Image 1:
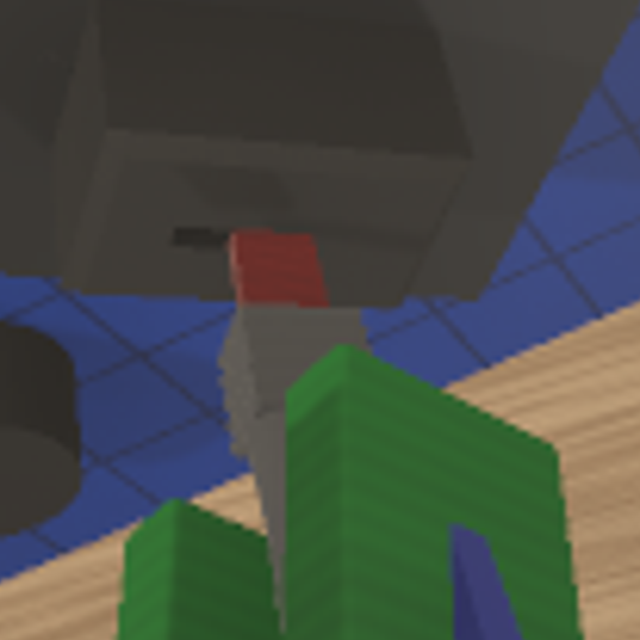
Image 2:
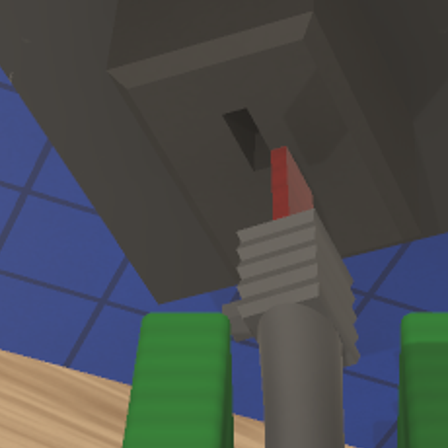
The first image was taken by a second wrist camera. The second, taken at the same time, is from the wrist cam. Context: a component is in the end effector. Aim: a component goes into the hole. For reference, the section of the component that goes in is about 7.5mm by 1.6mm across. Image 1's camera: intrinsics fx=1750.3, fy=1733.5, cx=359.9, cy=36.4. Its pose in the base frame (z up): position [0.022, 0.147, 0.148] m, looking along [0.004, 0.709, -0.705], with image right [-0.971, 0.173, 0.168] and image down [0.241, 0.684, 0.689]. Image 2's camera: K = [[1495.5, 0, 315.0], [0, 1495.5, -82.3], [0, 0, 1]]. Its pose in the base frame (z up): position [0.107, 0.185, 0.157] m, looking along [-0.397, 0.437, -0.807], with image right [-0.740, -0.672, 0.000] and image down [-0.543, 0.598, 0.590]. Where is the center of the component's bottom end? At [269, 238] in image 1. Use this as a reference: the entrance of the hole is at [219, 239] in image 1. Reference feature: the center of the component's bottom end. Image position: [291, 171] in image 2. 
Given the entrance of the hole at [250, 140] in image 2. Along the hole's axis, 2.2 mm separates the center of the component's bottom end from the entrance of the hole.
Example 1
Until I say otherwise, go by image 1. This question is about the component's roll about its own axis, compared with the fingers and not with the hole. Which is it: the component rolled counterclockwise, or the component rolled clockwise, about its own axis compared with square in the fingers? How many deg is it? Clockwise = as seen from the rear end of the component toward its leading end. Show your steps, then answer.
Across its leading end, its midline runs from [228, 235] to [310, 240]
Square in the fingers, that would run from [235, 225] to [303, 250]
So it's rolled about 21° counterclockwise
Answer: 21° counterclockwise
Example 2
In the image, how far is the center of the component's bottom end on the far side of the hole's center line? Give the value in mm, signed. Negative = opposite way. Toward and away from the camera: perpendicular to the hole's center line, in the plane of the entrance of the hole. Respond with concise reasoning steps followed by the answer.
Image 1: leading end at [269, 238], hole at [219, 239]
Image 2: leading end at [291, 171], hole at [250, 140]
Let g be the gap along the axis, d the offset away from image 1's camera, and s the offset to the right in image 1
s ≈ 4.5 mm
In image 1 it looks 0.5 mm out along the axis: 0.78 g + 0.63 d - 0.01 s = 0.5
In image 2 it looks 4.4 mm across the axis (right is positive): -0.72 d + 0.7 s = 4.4
Solving: g = 2.1 mm, d = -1.7 mm
Answer: -1.7
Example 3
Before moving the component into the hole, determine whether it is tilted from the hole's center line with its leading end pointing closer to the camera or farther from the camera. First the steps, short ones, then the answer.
Leading end at [269, 238]
10 mm back along its center line: [287, 324]
If it were straight, that would be at [285, 328]
The difference has a component of 3.2 px closer to the camera
At about 6.98 px/mm, that's 3.2 / 6.98 = 0.5 mm
Its rear end leans asin(0.5 / 10) = 3° that way, so its leading end points farther from the camera
Answer: farther
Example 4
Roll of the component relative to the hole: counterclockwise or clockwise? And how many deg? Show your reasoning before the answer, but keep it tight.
Across its leading end, its midline runs from [228, 235] to [310, 240]
Matched to the hole, that would run from [228, 235] to [310, 240]
So it's rolled about 0°
Answer: 0°
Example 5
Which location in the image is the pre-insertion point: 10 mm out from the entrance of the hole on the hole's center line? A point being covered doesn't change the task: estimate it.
[232, 328]
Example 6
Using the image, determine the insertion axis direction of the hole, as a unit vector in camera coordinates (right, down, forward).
[-0.17, -0.69, 0.71]
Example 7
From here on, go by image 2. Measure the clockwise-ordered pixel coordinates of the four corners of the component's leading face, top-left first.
[270, 149], [285, 144], [312, 193], [297, 197]
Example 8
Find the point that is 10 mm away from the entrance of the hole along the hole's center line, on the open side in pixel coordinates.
[246, 214]
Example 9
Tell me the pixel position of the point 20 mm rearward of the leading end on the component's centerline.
[299, 330]
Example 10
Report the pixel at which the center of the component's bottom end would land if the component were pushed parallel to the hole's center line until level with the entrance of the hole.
[292, 156]
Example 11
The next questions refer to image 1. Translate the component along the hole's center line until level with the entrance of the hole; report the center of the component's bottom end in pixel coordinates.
[266, 219]
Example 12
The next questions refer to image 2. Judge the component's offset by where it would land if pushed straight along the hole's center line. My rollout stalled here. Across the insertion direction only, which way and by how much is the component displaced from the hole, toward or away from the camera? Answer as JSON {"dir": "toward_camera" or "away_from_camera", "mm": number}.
{"dir": "away_from_camera", "mm": 2.1}
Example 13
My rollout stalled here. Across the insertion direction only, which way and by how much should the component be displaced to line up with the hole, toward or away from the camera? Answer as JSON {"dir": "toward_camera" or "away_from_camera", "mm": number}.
{"dir": "toward_camera", "mm": 2.1}
